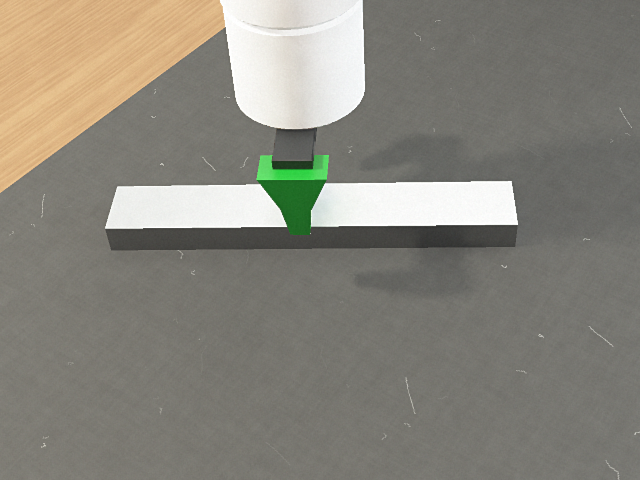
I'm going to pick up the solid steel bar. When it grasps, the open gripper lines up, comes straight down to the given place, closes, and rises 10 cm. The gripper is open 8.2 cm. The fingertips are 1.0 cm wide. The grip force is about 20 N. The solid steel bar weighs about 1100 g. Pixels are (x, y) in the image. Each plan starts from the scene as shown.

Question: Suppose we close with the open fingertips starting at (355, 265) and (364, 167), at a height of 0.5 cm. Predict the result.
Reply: It swings in the fingers, since they grip too far from its center of mass.

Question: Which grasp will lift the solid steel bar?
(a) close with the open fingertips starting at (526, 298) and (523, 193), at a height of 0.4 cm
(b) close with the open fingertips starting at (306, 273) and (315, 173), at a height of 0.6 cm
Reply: (b)

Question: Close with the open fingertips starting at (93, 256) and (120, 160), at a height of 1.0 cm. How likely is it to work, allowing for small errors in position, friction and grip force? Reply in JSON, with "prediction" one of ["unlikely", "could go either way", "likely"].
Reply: {"prediction": "unlikely"}

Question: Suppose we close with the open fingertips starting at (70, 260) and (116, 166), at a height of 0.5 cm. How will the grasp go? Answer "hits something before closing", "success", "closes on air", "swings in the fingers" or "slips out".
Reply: closes on air

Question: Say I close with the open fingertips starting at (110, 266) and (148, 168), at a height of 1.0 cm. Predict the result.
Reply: It swings in the fingers, since they grip too far from its center of mass.

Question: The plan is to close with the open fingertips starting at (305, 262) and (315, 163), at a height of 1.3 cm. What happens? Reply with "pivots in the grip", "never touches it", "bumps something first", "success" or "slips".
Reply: success

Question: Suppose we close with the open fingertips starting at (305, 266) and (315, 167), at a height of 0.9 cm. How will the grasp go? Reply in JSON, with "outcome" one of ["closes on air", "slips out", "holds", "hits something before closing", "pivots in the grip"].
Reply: {"outcome": "holds"}
